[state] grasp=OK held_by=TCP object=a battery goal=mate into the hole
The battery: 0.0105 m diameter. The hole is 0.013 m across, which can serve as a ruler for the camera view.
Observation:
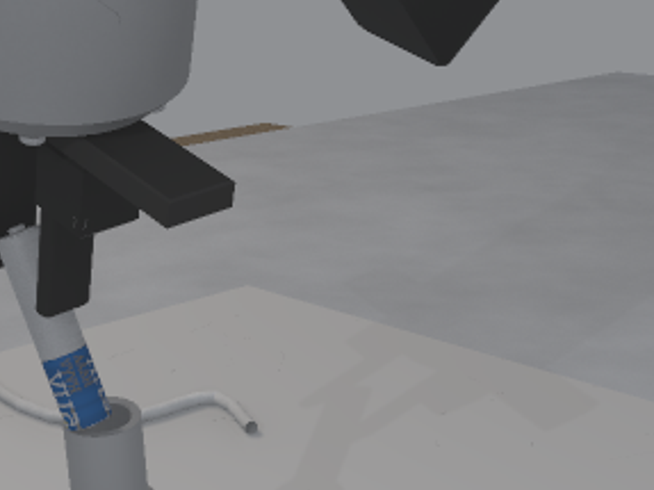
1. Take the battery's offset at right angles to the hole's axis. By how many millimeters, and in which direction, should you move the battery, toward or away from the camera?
5.3 mm away from the camera
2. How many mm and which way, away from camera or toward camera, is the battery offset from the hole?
5.3 mm toward the camera.
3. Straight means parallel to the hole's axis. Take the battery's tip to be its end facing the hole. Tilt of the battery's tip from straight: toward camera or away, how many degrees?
Toward, 18°
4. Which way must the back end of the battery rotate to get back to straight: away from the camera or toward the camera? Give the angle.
Toward the camera, 18°
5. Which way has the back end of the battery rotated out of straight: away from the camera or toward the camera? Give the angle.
Away from the camera, 18°
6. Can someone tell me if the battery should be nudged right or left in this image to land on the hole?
It should be nudged right.
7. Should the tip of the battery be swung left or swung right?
It should be swung left.
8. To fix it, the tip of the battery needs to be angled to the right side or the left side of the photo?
It needs to be angled to the left side.
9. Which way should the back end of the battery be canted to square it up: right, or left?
It should be canted right.
